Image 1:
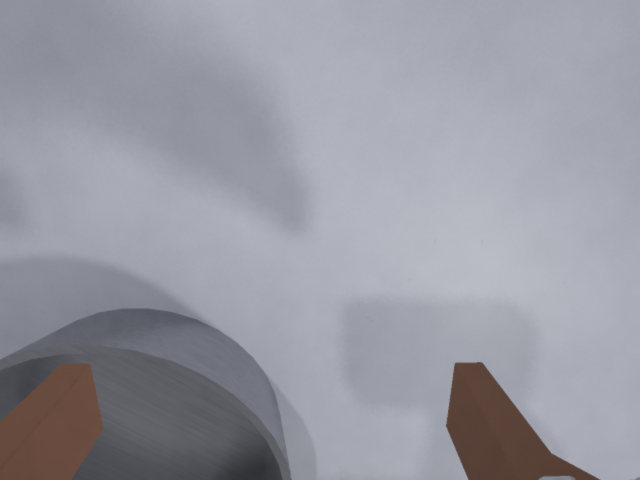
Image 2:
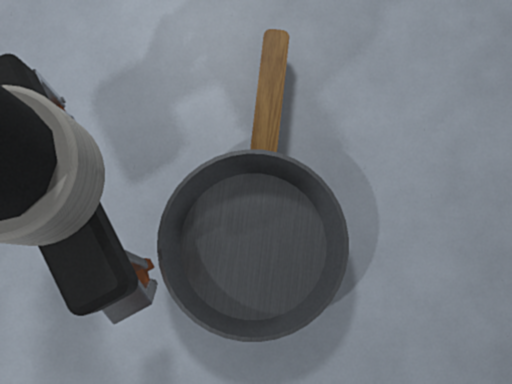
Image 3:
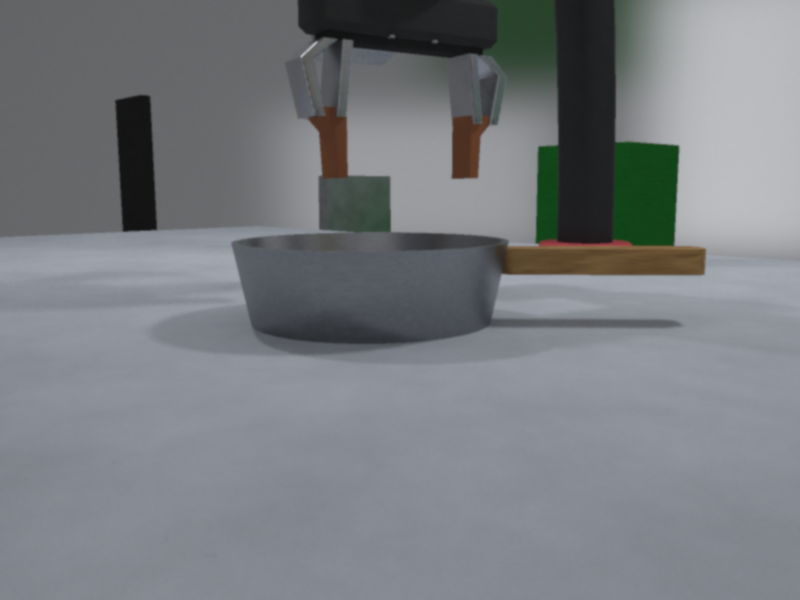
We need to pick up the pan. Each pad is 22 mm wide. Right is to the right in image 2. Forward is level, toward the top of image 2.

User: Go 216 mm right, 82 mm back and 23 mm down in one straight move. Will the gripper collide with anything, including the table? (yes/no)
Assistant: no
